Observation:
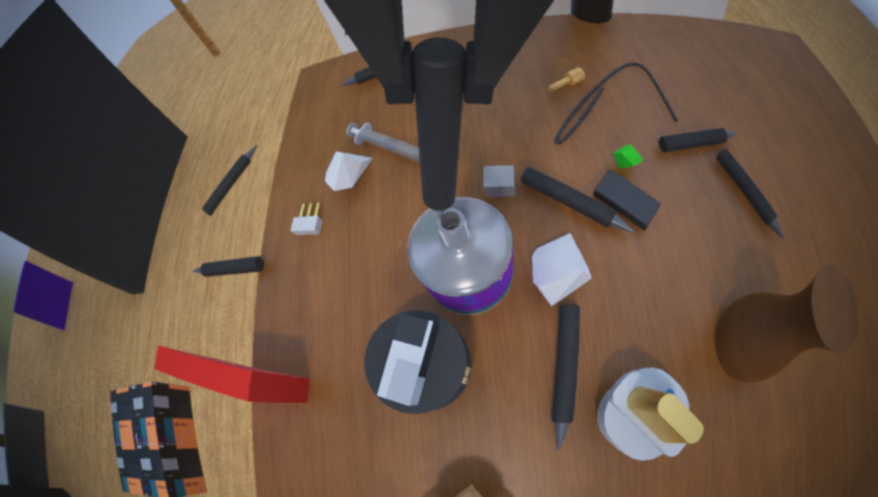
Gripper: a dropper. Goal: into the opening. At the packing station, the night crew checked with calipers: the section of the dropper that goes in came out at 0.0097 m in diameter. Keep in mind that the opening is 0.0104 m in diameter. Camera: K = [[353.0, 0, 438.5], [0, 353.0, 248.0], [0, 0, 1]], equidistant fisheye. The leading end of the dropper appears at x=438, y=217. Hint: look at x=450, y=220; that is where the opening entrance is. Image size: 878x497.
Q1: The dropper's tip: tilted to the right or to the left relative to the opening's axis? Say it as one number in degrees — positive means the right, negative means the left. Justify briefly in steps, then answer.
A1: Tip at x=438, y=217
50 mm back along its center line: x=438, y=151
If it were straight, that would be at x=411, y=153
The difference has a component of 26.5 px to the right
At about 2.81 px/mm, that's 26.5 / 2.81 = 9.4 mm
Its tail end leans asin(9.4 / 50) = 11° that way, so its tip points to the left
Answer: -11
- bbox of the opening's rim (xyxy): [440, 211, 460, 229]
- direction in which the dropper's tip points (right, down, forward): [0.00, 0.39, 0.92]
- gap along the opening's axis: 8.2 mm
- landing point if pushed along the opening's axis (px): x=442, y=224
